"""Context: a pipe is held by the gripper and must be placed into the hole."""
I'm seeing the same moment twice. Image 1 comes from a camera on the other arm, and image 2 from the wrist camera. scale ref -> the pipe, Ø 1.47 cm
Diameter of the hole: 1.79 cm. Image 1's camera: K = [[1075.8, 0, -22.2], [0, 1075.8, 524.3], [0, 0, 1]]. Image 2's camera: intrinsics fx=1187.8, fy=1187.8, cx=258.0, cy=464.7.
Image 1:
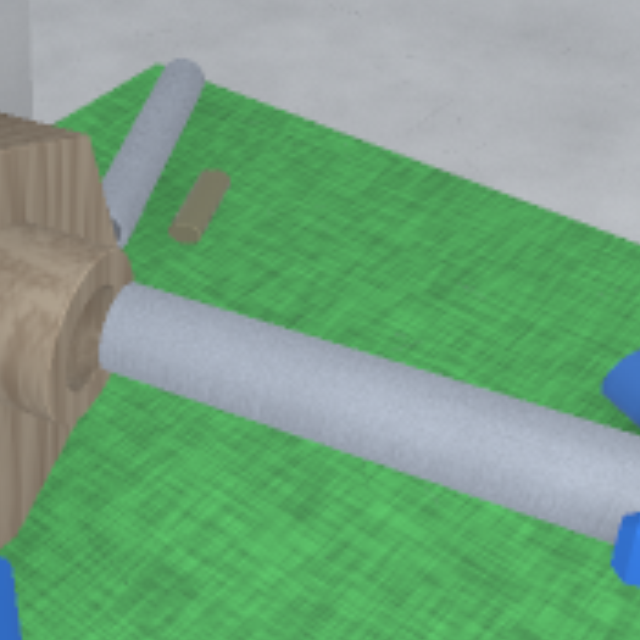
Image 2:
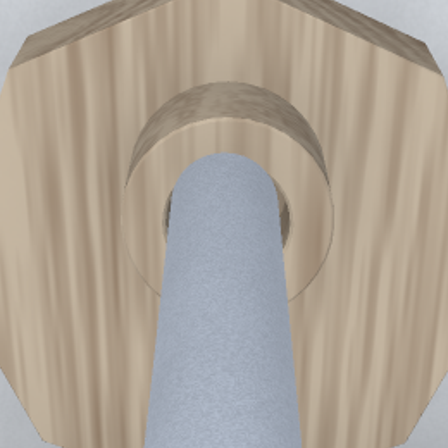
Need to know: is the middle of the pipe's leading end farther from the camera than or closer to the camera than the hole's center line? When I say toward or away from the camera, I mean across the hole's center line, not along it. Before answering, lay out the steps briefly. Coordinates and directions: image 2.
Image 2: tip at (224, 204), hole at (227, 224)
Image 1: tip at (120, 326), hole at (92, 339)
Let g be the gap along the axis, d the offset away from image 2's camera, and s the offset to the right in image 2
s ≈ -0.5 mm
In image 2 it looks -2.7 mm out along the axis: 0.37 g + 0.93 d = -2.7
In image 1 it looks 3.5 mm out along the axis: 0.93 g + 0.25 d + 0.26 s = 3.5
Solving: g = 5.2 mm, d = -5.0 mm
Answer: Closer
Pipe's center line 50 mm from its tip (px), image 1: (430, 427)
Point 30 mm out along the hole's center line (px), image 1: (261, 395)
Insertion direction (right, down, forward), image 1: [-0.84, -0.36, 0.39]
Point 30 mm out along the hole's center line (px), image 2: (227, 317)
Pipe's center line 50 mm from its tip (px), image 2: (223, 383)
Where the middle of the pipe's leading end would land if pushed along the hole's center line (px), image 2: (224, 191)
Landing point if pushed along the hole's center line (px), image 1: (91, 317)
